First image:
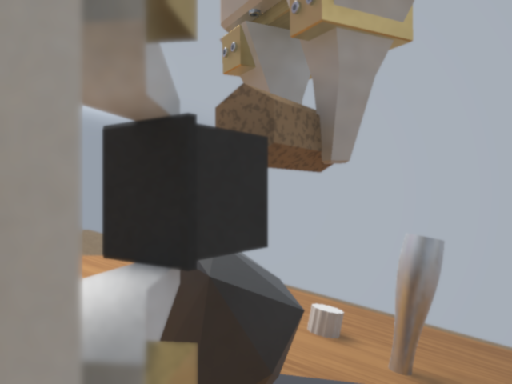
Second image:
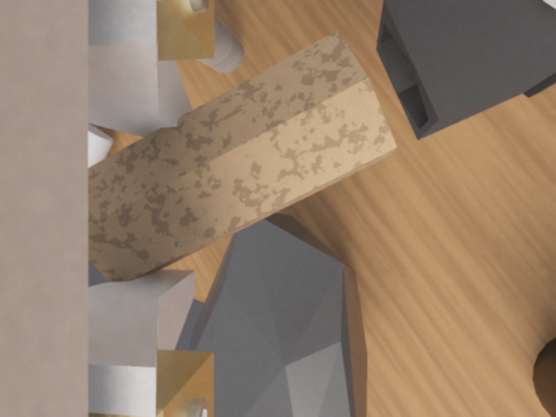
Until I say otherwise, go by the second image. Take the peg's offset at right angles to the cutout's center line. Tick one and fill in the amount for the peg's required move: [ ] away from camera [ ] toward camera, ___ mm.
Away from camera, 22 mm
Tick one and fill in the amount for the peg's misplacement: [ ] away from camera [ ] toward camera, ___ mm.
Toward camera, 22 mm
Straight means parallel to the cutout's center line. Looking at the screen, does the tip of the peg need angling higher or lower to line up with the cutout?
Lower
